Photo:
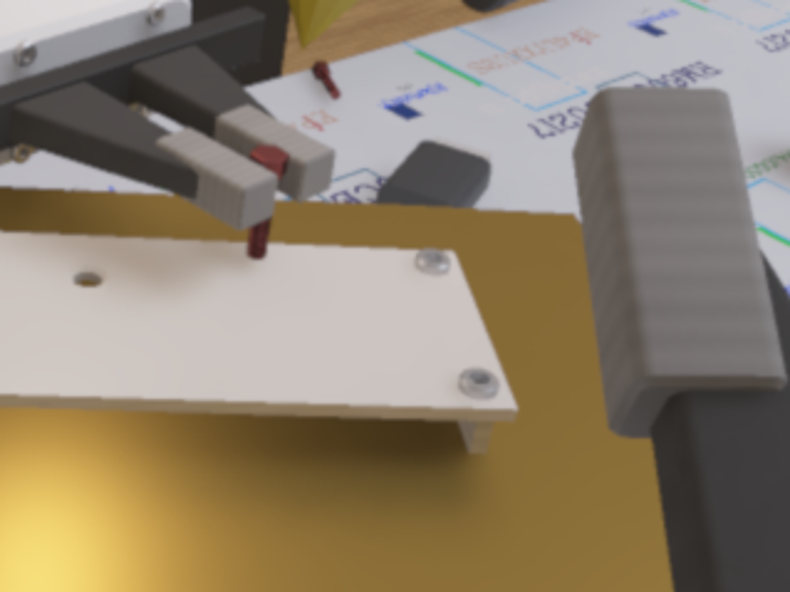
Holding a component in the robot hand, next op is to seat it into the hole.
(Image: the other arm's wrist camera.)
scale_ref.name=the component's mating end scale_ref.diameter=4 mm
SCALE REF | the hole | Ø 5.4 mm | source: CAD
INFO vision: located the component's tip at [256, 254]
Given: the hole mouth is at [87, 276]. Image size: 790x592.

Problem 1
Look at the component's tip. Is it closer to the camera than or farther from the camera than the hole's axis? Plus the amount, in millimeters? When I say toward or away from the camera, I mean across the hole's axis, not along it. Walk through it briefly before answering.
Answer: Bottom at [256, 254], hole at [87, 276]
Gap along the axis ≈ 1.7 mm
Pushed straight in, it lands at [254, 262]
Its miss has a component of 30.7 px farther from the camera
Scale that way ≈ 2.96 px/mm
Offset = 30.7 / 2.96 = 10.4 mm
=> 10.4 mm farther
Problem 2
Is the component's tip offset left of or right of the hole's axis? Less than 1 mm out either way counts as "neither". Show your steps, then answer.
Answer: Bottom at [256, 254], hole at [87, 276]
Gap along the axis ≈ 1.7 mm
Pushed straight in, it lands at [254, 262]
Its miss has a component of 164.6 px right
Scale that way ≈ 5.48 px/mm
Offset = 164.6 / 5.48 = 30.0 mm
=> Right
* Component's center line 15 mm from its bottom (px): [265, 184]
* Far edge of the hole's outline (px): [89, 268]
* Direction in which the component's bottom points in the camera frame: [-0.11, 0.86, 0.51]
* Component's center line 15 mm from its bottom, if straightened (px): [265, 184]
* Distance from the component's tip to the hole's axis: 31.8 mm
